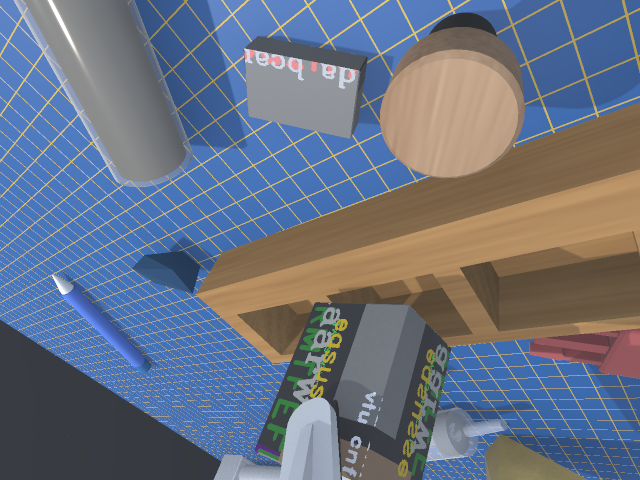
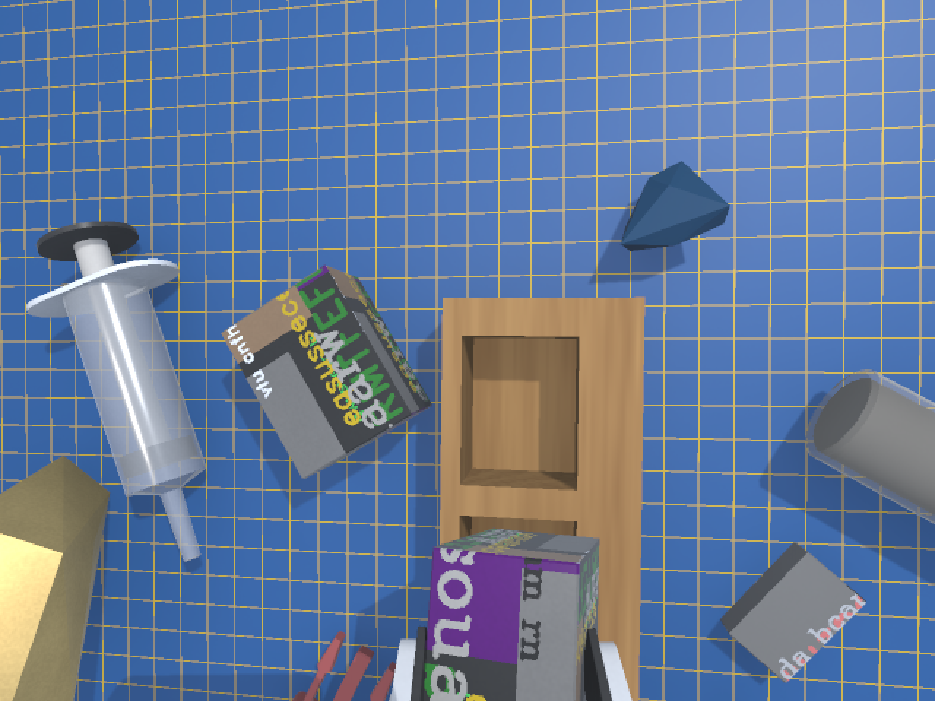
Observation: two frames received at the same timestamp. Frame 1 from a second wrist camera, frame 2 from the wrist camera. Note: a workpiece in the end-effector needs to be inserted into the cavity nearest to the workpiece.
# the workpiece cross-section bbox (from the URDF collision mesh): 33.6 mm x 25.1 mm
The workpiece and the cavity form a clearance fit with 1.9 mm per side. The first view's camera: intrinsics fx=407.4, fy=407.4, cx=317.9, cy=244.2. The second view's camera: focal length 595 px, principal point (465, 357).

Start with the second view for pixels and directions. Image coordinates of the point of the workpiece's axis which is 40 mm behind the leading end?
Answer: (503, 655)

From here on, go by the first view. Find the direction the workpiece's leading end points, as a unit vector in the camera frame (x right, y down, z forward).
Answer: [0.36, -0.81, 0.46]

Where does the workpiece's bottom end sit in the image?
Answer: (380, 323)

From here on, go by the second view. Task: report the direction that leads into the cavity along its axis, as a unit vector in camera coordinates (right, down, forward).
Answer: [0.15, -0.01, 0.99]

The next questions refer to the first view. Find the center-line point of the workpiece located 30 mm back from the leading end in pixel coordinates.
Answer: (348, 426)

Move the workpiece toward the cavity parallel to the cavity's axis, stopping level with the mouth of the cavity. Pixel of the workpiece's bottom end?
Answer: (385, 301)

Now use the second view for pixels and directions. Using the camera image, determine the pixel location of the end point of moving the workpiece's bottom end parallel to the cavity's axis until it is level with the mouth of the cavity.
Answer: (543, 593)

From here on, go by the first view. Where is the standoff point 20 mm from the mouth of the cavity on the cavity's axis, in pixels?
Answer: (385, 370)

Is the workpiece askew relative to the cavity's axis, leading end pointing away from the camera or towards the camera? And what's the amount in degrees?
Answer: towards, 14°

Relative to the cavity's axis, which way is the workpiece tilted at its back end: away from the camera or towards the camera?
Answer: away

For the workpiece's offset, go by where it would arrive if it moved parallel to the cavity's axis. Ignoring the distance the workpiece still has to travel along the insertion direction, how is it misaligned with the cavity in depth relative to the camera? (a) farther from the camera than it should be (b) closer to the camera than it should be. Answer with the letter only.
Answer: b

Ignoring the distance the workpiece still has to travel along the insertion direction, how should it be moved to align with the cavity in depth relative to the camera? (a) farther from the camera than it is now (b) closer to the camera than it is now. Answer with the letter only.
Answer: a

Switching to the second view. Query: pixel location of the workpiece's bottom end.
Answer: (542, 608)

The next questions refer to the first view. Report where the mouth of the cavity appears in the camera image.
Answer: (397, 314)

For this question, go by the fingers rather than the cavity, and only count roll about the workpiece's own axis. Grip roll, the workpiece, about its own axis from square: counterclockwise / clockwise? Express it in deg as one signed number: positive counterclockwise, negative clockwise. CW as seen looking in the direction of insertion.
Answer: -3

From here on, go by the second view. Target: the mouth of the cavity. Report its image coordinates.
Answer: (516, 593)

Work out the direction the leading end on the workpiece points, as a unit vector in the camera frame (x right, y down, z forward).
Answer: [0.29, 0.19, 0.94]

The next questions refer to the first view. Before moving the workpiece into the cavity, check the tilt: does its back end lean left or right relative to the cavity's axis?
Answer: left

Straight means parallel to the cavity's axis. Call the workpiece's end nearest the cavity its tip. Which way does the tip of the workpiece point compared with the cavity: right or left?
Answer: Right

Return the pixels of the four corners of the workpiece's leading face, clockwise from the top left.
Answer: (315, 301), (409, 304), (451, 347), (359, 337)

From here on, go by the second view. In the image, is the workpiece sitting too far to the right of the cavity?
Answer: Yes

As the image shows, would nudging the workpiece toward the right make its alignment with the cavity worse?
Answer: Yes

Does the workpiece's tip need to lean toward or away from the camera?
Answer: It needs to lean toward the camera.

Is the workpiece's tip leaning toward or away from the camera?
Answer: It's leaning away from the camera.
